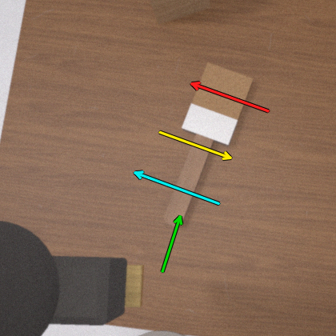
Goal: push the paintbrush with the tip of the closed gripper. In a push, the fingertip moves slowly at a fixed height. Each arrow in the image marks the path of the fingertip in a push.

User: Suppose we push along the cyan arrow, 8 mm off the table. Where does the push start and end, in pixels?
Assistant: From (218, 203) to (135, 172)

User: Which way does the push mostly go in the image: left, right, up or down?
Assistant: left

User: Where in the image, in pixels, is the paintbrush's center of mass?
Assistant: (207, 132)

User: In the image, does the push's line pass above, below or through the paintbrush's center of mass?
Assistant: Below it

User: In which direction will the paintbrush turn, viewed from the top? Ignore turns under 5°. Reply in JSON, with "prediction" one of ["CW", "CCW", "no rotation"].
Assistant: {"prediction": "CW"}
